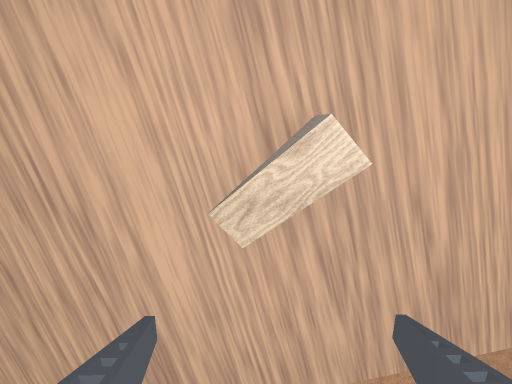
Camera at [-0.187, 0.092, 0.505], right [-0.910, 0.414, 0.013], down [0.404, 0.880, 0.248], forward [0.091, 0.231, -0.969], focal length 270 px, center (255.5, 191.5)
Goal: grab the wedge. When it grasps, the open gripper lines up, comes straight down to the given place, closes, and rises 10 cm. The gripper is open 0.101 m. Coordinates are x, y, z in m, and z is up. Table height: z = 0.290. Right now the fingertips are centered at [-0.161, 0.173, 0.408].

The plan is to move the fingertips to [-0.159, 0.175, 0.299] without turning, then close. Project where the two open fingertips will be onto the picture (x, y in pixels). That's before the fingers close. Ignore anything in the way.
[201, 233] and [324, 232]

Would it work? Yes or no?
No

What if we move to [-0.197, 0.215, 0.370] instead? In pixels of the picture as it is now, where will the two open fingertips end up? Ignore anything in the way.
[269, 313] and [441, 312]

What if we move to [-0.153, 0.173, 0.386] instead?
[158, 300] and [357, 299]
